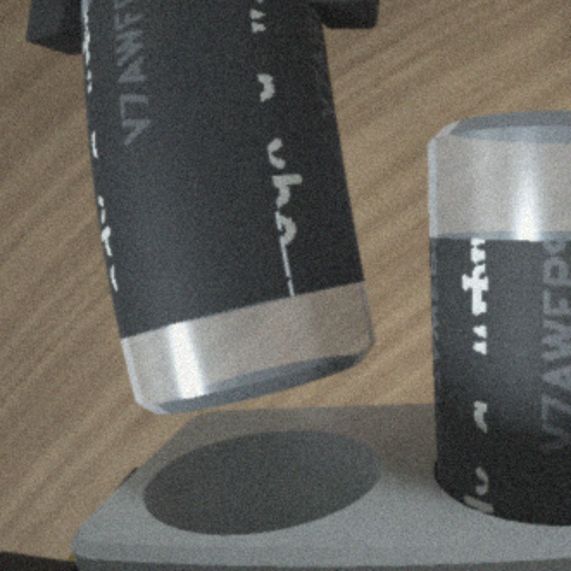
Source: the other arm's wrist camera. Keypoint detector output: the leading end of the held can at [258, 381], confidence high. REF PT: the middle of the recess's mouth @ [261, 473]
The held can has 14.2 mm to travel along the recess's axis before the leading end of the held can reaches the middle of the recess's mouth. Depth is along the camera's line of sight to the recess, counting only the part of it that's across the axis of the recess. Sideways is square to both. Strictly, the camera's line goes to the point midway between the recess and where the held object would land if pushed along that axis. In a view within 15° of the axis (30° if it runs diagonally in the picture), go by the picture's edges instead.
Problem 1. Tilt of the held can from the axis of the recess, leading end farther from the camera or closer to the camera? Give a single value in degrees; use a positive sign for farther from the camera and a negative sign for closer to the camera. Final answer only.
-8
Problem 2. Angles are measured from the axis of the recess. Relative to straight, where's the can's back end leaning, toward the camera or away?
It's leaning away from the camera.
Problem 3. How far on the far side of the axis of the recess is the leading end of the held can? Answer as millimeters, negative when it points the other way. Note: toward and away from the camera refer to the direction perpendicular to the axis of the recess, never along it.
0.2
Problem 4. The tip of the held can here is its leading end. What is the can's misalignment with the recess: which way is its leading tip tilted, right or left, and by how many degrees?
Right, 7 degrees
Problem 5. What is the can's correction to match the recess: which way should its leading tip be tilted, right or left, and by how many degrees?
Left, 7 degrees
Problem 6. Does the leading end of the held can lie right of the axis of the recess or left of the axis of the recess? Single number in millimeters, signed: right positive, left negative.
1.4
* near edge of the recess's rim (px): [270, 531]
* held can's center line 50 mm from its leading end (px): [203, 53]
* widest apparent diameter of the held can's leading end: 218 px
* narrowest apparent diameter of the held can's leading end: 26 px
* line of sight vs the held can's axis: 84 degrees
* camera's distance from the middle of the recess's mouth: 9.4 cm
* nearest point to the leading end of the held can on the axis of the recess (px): [248, 383]
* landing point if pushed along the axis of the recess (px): [270, 471]
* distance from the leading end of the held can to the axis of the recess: 1.5 mm
